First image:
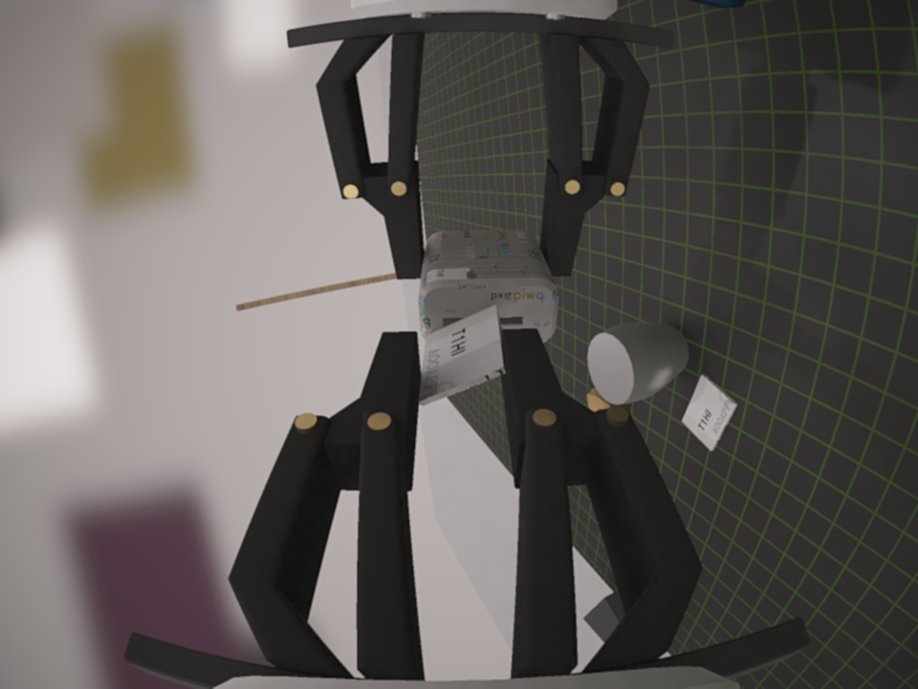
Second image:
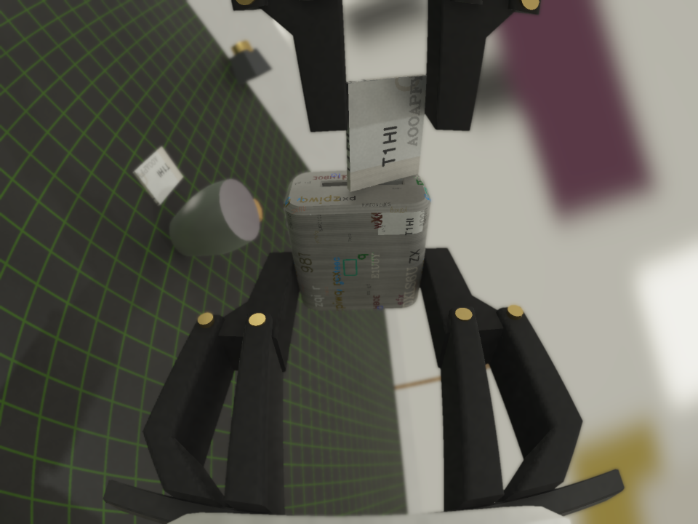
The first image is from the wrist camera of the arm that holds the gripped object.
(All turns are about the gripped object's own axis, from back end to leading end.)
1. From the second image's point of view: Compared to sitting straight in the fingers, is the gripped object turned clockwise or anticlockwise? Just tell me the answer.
Anticlockwise
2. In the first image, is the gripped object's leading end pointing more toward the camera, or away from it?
Away
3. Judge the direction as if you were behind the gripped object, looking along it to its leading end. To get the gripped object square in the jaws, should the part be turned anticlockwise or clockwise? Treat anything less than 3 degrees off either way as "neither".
Clockwise
